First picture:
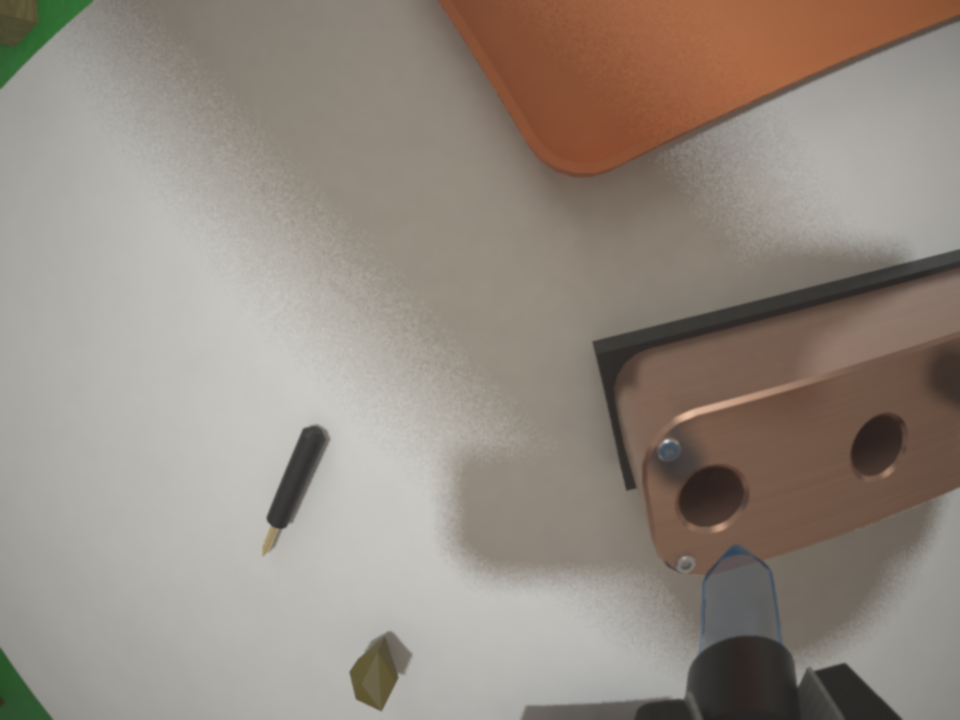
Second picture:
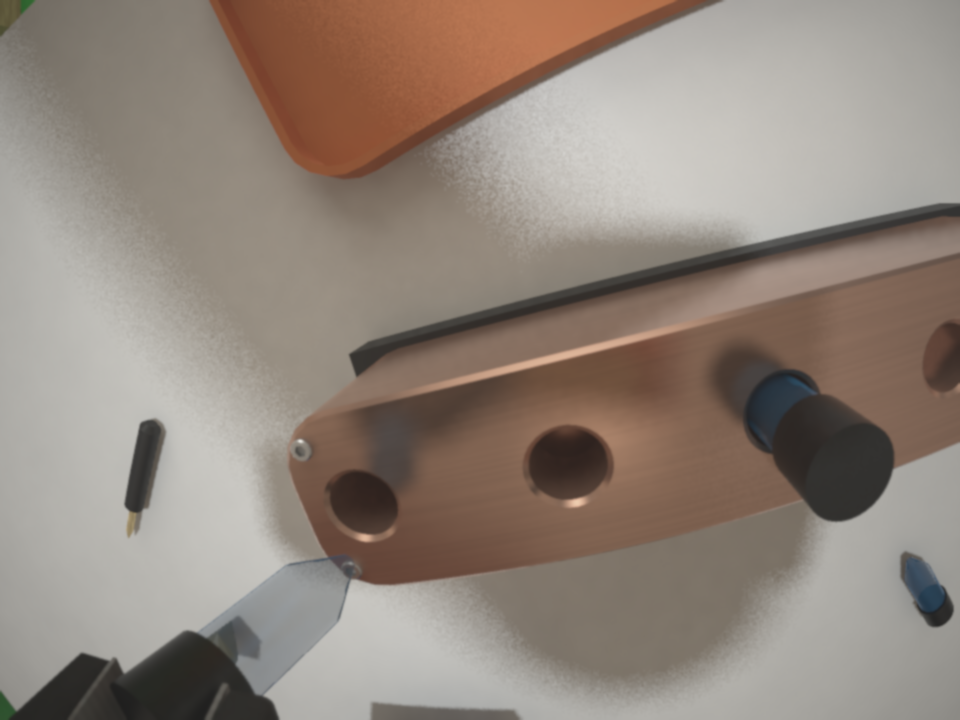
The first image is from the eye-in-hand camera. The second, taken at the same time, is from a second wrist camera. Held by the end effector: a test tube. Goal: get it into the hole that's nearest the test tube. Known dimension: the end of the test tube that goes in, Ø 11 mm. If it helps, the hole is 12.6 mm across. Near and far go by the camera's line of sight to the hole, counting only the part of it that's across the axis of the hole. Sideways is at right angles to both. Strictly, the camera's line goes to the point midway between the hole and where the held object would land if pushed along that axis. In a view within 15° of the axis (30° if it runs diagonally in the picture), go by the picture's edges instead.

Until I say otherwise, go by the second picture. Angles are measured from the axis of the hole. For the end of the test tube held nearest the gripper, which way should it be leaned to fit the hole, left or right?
right
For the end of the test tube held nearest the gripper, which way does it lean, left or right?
left
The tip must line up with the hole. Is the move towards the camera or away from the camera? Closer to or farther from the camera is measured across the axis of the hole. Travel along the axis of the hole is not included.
Towards
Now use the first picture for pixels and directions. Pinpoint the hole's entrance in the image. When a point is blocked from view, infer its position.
(712, 499)
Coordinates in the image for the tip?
(735, 551)
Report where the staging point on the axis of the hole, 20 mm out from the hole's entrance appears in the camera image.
(745, 562)
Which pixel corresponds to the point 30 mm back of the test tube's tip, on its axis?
(741, 680)
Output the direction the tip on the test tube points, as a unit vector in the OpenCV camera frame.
[0.37, -0.21, 0.91]
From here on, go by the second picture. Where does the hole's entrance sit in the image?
(361, 506)
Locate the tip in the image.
(347, 562)
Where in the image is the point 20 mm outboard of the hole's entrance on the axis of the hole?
(317, 573)
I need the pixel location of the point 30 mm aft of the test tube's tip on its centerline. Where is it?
(211, 679)
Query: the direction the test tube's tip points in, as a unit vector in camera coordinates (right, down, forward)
[0.37, -0.21, 0.91]
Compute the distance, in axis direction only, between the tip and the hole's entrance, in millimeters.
12.2 mm
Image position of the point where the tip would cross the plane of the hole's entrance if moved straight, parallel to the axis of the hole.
(371, 523)
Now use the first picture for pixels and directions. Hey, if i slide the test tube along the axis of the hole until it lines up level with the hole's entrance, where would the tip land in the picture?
(717, 514)
